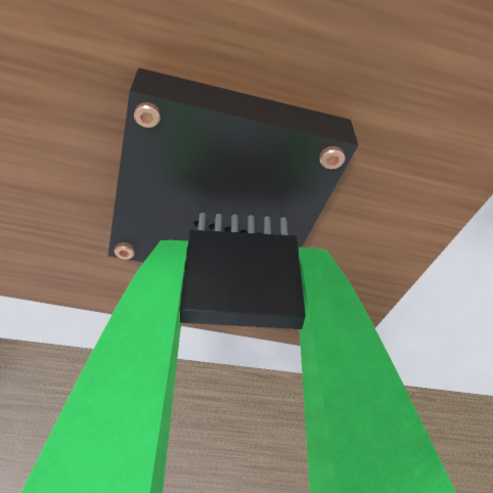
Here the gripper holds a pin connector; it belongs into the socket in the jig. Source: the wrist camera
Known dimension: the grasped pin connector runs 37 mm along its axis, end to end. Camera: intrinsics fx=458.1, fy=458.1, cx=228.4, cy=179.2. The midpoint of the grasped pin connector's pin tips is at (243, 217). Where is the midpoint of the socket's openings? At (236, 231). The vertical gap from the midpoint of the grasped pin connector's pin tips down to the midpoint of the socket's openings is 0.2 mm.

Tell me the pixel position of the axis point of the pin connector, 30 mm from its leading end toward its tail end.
(242, 296)
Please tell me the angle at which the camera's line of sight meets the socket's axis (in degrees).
47°
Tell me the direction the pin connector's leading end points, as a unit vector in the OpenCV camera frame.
[0.03, -0.64, 0.77]
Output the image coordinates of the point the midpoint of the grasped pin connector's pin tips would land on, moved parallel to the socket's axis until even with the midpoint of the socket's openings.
(243, 216)
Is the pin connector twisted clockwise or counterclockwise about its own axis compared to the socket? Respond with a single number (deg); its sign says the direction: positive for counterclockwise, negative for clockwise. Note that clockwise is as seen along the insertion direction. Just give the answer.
12
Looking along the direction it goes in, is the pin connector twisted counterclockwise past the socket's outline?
Yes.
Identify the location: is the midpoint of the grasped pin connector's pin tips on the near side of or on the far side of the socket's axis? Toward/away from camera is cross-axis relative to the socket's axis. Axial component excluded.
Near side
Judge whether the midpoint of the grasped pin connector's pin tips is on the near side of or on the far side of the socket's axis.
Near side
